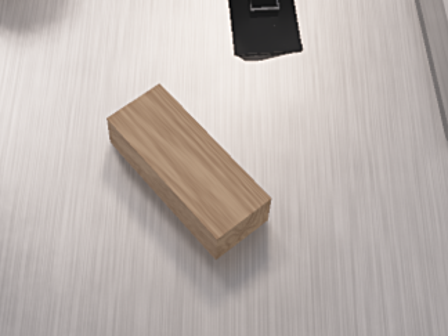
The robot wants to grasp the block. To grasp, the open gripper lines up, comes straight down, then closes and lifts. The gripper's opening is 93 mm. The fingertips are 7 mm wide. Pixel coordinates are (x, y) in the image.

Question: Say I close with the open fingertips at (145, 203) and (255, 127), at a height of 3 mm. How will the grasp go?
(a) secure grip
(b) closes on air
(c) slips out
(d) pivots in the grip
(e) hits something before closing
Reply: a
